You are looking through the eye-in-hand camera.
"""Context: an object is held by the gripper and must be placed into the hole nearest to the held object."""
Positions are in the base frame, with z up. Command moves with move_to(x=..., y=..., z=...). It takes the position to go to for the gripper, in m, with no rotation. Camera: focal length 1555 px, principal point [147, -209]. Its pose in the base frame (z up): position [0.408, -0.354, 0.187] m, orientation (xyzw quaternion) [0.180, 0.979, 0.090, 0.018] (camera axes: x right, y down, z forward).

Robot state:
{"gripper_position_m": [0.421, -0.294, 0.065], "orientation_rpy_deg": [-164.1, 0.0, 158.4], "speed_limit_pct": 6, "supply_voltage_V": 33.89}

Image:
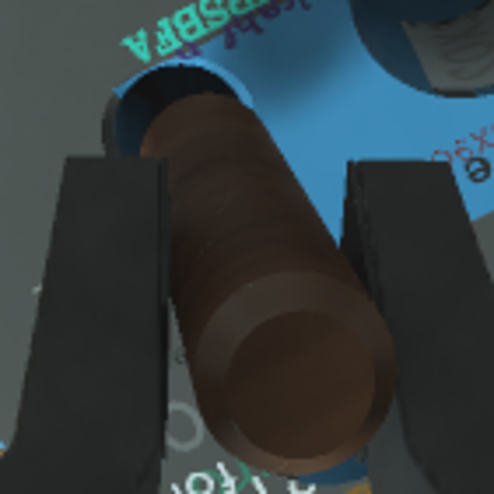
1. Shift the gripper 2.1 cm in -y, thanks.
move_to(x=0.421, y=-0.315, z=0.065)
